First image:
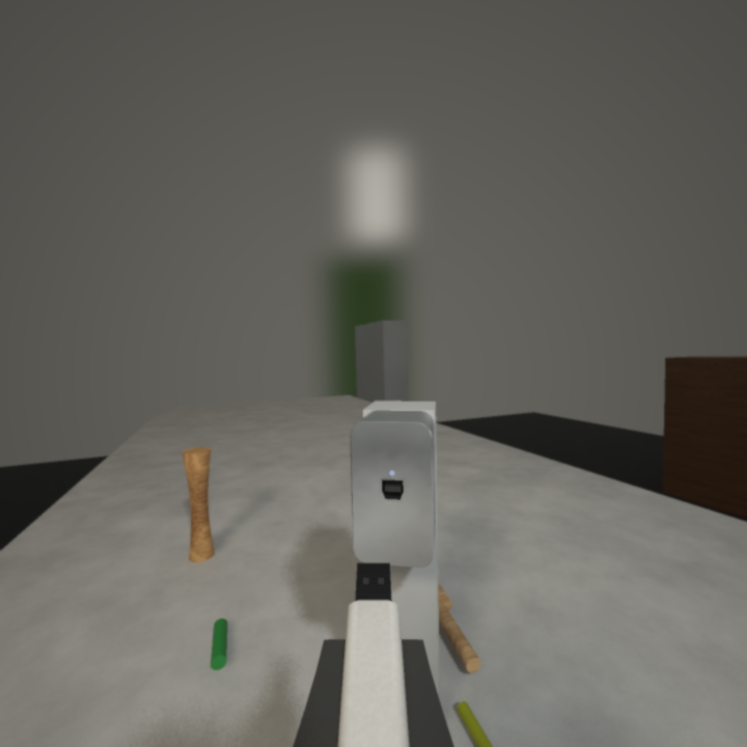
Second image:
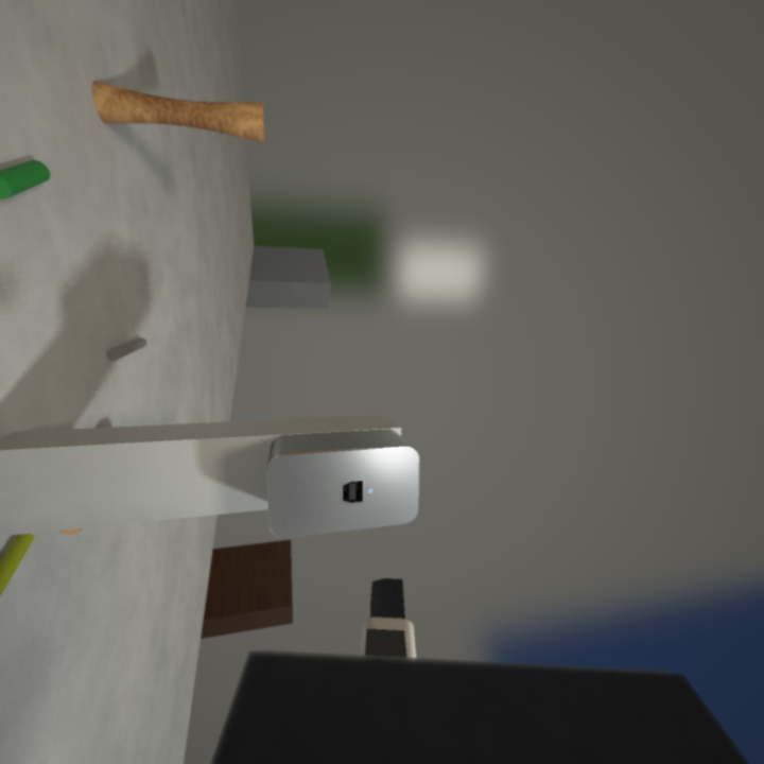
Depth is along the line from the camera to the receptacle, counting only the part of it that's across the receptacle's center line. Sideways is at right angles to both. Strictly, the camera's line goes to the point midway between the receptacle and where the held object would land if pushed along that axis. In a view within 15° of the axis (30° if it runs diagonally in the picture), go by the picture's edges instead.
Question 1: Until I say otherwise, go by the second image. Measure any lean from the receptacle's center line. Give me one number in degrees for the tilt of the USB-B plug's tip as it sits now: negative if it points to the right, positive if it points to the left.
-16°
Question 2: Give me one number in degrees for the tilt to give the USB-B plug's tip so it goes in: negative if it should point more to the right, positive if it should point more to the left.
+16°
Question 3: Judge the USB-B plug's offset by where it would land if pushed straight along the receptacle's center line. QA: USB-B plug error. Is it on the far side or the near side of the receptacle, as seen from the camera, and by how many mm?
Far side, 2.0 mm
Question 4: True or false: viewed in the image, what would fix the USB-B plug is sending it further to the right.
True
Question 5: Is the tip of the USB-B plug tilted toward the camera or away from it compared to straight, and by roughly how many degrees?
Toward the camera, 5°
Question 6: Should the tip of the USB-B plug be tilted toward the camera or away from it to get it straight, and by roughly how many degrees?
Away from the camera, 5°
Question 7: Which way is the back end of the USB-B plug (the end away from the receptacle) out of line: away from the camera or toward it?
Away from the camera
